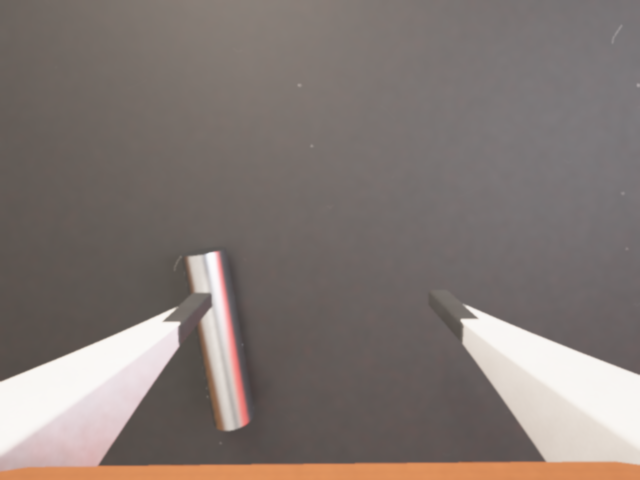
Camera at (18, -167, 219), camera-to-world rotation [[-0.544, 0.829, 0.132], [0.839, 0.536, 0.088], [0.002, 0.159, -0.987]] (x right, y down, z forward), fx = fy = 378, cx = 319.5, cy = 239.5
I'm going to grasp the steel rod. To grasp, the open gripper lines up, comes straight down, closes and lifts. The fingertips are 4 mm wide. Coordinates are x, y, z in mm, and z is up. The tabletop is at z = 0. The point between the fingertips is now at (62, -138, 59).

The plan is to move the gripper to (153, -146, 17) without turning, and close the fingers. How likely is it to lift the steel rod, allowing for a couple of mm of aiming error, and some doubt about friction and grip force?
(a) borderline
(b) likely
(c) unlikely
a

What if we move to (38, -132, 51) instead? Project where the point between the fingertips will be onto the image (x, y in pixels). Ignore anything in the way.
(359, 258)

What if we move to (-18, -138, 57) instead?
(423, 143)

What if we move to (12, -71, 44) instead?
(495, 278)

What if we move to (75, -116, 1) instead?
(338, 305)

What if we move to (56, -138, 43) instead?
(326, 278)

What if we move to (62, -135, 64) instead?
(325, 305)

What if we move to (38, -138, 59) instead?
(350, 254)
